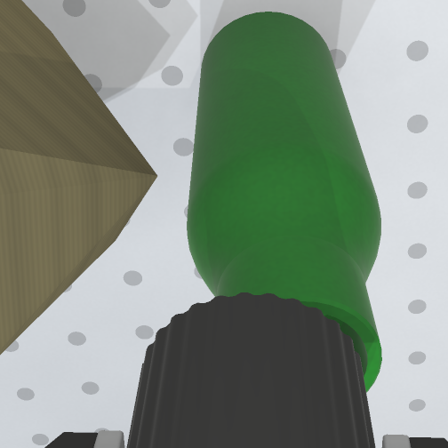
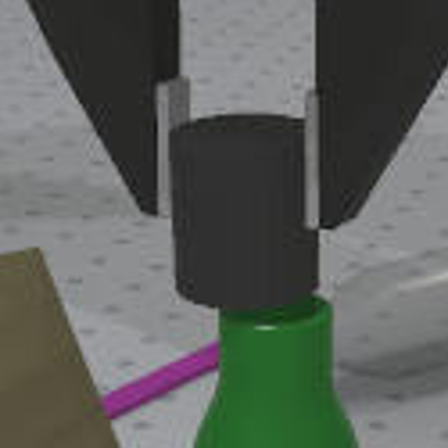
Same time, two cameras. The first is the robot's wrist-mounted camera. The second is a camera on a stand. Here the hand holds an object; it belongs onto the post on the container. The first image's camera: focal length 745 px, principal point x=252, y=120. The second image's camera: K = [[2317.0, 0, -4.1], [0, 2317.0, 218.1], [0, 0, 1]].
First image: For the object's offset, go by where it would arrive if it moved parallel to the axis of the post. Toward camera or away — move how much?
1.0 mm away from the camera.
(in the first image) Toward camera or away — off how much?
1.0 mm toward the camera.
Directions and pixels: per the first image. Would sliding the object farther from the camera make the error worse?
No
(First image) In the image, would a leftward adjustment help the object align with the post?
No
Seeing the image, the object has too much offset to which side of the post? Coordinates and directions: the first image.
The left
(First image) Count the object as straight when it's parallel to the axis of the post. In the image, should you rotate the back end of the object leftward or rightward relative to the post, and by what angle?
Rightward, 2°
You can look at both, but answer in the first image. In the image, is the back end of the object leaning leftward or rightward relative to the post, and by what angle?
Leftward, 2°
